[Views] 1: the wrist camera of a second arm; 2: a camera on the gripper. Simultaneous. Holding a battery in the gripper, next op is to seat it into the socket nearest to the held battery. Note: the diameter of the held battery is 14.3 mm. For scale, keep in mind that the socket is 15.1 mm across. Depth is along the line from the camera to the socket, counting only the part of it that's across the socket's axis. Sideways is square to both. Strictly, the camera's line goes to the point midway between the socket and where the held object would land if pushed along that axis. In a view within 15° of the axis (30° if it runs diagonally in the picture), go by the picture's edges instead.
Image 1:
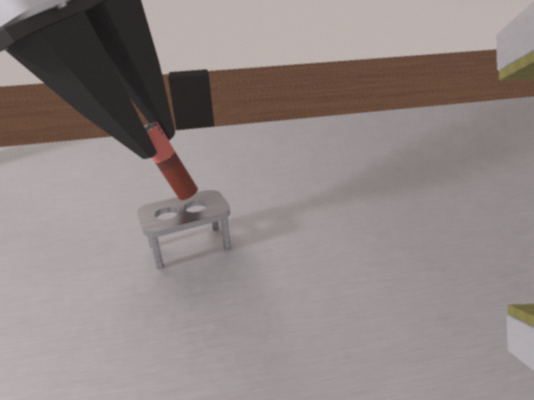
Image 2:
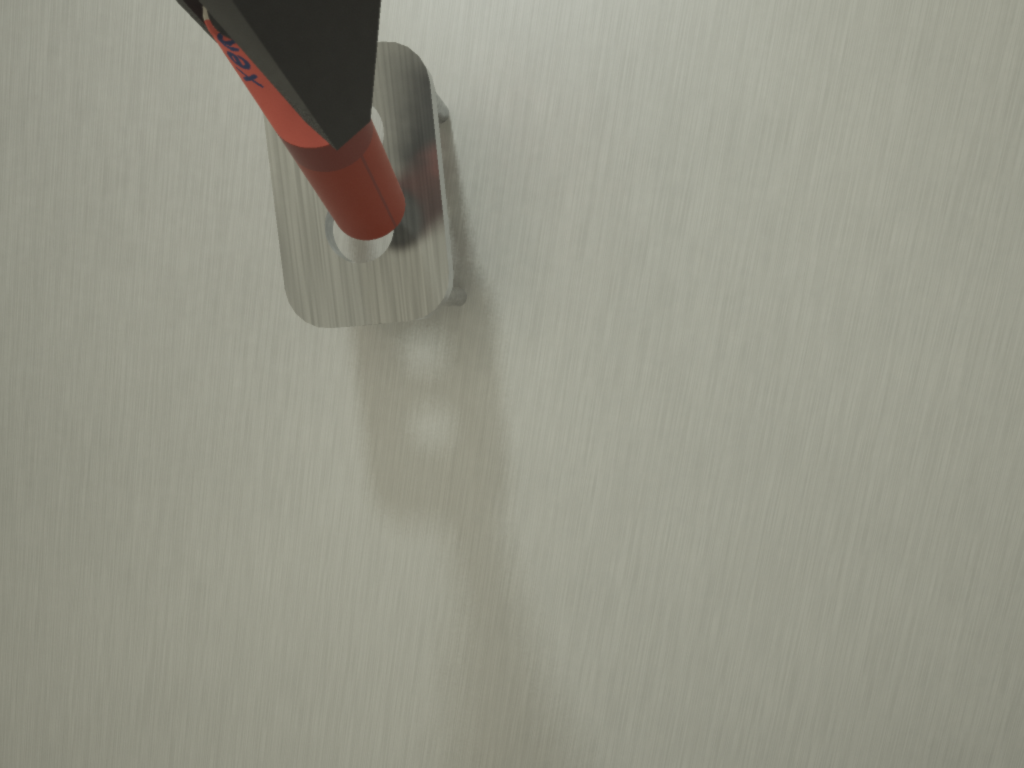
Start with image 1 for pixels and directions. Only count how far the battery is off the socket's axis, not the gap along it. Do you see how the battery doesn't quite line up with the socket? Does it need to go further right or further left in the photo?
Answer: It needs to go further right.
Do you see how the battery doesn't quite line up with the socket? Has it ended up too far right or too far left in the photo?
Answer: It's ended up too far left.
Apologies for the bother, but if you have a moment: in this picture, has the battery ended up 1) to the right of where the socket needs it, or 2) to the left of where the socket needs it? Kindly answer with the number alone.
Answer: 2
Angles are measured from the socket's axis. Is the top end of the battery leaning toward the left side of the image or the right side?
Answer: Left side
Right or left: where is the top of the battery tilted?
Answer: left
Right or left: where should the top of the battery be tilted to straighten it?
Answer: right
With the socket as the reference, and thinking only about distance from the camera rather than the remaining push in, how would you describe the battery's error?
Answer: Further from the camera than the target
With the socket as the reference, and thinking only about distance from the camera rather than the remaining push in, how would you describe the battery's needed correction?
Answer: Closer to the camera
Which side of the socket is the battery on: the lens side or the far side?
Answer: the far side
